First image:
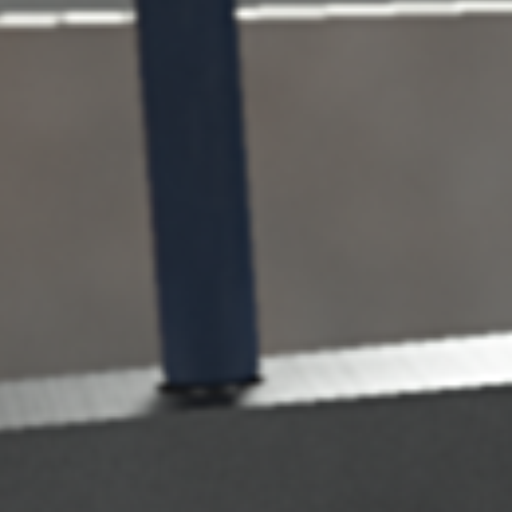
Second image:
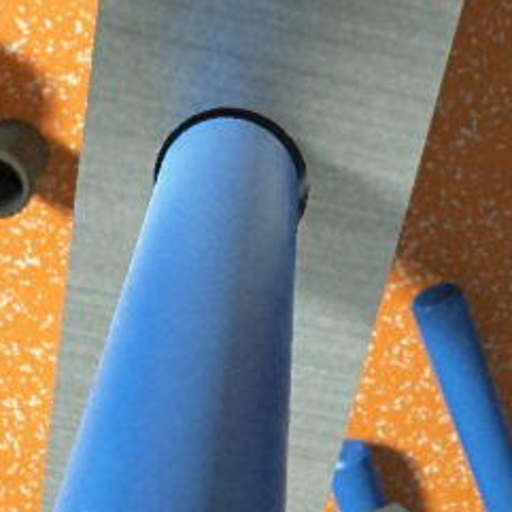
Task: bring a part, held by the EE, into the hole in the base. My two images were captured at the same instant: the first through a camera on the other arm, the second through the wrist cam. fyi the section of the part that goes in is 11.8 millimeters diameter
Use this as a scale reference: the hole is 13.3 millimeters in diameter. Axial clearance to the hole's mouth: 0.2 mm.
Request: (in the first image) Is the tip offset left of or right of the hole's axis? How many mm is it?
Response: right, 0.2 mm

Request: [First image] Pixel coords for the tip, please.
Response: (212, 381)

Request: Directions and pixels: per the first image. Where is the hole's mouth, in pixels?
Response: (210, 383)

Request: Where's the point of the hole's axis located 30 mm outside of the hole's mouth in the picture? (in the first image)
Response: (191, 123)

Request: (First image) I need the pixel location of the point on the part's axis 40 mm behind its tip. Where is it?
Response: (187, 31)

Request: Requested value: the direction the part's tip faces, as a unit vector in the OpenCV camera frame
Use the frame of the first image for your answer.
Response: [0.07, 0.95, 0.31]

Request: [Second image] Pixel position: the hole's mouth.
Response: (231, 185)

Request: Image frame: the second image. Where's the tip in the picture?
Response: (229, 183)

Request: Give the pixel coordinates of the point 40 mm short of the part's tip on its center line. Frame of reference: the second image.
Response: (190, 414)

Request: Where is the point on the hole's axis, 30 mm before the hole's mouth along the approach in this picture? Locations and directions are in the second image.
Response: (203, 342)

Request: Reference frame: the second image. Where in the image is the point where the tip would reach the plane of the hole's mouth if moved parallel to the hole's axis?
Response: (229, 182)

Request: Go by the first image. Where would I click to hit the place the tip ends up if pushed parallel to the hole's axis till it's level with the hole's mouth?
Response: (212, 382)
